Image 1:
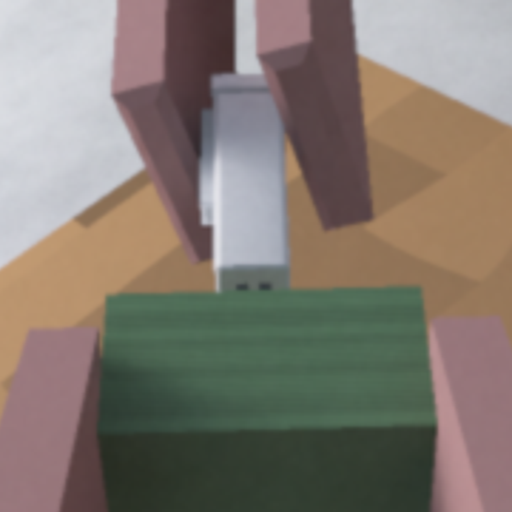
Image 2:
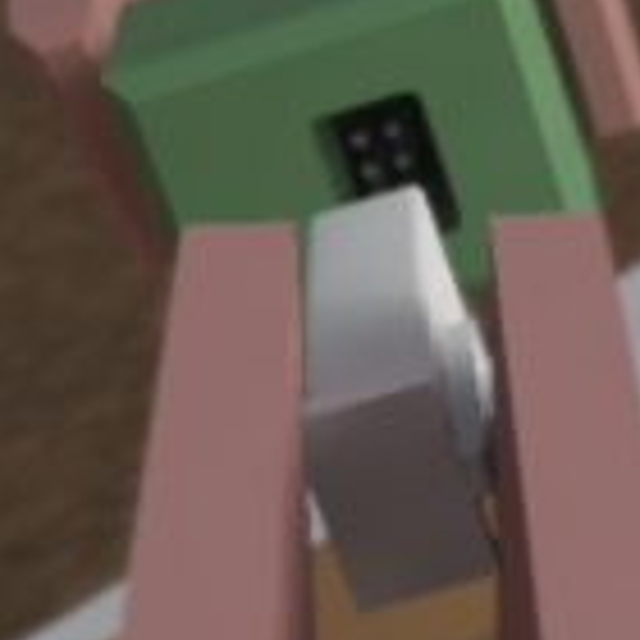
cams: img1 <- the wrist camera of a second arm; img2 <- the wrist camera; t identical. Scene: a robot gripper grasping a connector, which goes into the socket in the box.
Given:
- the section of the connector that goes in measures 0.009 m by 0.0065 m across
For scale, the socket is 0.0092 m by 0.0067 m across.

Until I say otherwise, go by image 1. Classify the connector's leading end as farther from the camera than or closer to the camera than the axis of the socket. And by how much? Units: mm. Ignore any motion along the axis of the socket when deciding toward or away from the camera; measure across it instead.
farther, 1.9 mm
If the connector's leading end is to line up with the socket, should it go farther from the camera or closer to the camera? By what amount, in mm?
closer, 1.9 mm
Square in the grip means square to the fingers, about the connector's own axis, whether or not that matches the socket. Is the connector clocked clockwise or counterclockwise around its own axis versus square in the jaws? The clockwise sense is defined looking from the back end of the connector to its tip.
counterclockwise
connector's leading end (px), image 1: [253, 304]
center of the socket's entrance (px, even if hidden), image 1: [246, 366]
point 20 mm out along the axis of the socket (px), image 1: [244, 208]
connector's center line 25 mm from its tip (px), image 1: [250, 126]
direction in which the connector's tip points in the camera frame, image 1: [0.03, 0.74, -0.67]
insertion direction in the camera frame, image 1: [0.03, 0.74, -0.67]
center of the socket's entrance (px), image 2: [386, 175]
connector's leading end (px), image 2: [387, 271]
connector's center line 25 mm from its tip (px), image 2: [394, 485]
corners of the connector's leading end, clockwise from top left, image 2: [305, 217], [419, 182], [468, 325], [357, 358]
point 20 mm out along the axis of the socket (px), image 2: [391, 318]
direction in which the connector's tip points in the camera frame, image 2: [-0.05, -0.41, 0.91]
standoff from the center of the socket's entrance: 9.3 mm
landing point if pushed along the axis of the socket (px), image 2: [386, 208]
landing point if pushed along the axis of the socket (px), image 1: [255, 381]
